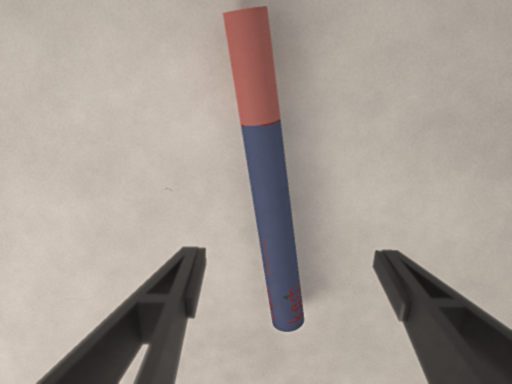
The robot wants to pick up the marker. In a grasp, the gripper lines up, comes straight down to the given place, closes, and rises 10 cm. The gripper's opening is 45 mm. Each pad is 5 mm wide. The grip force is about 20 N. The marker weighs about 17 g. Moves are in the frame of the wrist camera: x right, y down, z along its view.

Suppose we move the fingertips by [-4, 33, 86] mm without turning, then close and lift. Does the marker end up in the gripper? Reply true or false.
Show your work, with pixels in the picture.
Open fingertips: [219, 294] and [311, 296]
Their height above the table: 5 mm
Way in: clear.
The fingers overlap it by 11 mm from their tips.
Width at the pads: 15 mm
Once gripped, the pads press on it head-on.
Weight: about 17 g
Center of mass: [269, 188], 58 mm horizontally from the middle of where it's gripped
The pads can hold that.
Answer: true

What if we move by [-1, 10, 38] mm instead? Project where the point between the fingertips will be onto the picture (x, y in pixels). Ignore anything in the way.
[279, 268]

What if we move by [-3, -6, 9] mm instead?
[276, 229]

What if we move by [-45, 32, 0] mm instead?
[122, 374]

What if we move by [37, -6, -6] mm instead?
[434, 236]
